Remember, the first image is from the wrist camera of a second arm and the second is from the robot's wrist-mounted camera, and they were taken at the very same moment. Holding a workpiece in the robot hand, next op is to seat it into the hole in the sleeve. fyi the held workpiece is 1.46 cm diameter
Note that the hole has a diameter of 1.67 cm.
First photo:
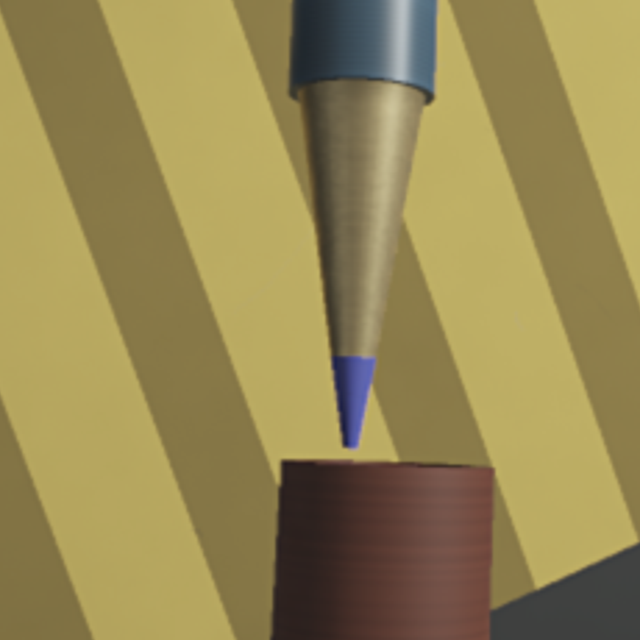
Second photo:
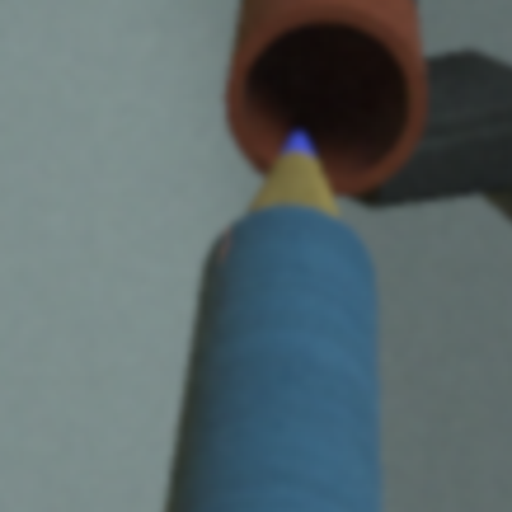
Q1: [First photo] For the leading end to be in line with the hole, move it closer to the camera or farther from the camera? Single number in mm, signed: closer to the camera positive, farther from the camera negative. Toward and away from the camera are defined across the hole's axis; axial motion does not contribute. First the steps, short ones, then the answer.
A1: The first photo: leading end at (349, 448), hole at (387, 463)
The second photo: leading end at (298, 139), hole at (325, 102)
Let g be the gap along the axis, d the offset away from the first photo's camera, and s the offset to the right in the first photo
s ≈ -3.6 mm
In the first photo it looks 1.2 mm out along the axis: 1.0 g + 0.02 d = 1.2
In the second photo it looks -2.6 mm across the axis (right is positive): -1.0 d + 0.02 s = -2.6
Solving: g = 1.1 mm, d = 2.5 mm
Answer: +2.5
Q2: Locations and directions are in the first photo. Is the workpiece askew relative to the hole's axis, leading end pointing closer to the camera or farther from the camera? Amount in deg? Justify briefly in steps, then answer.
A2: Leading end at (349, 448)
30 mm back along its center line: (360, 139)
If it were straight, that would be at (364, 139)
The difference has a component of 0.1 px farther from the camera
At about 2.2 px/mm, that's 0.1 / 2.2 = 0.0 mm
Its rear end leans asin(0.0 / 30) = 0° that way
Answer: 0°
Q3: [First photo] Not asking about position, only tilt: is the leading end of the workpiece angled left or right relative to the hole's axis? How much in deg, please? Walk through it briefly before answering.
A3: Leading end at (349, 448)
30 mm back along its center line: (360, 139)
If it were straight, that would be at (364, 139)
The difference has a component of 4.5 px left
At about 10.17 px/mm, that's 4.5 / 10.17 = 0.4 mm
Its rear end leans asin(0.4 / 30) = 1° that way, so its leading end points right
Answer: right, 1°
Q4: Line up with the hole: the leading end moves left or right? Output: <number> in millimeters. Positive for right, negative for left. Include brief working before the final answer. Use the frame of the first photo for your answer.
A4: Leading end at (349, 448), hole at (387, 463)
Gap along the axis ≈ 1.2 mm
Pushed straight in, it lands at (349, 461)
Its miss has a component of 38.4 px left
Scale that way ≈ 10.66 px/mm
Offset = 38.4 / 10.66 = 3.6 mm
Answer: +3.6
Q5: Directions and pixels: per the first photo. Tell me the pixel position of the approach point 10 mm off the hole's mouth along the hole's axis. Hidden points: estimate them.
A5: (392, 355)
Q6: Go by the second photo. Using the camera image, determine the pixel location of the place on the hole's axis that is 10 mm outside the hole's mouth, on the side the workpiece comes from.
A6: (324, 136)
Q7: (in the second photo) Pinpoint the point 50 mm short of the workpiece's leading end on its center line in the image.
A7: (283, 373)
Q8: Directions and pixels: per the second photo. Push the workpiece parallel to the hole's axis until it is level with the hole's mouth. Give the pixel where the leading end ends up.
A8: (298, 135)
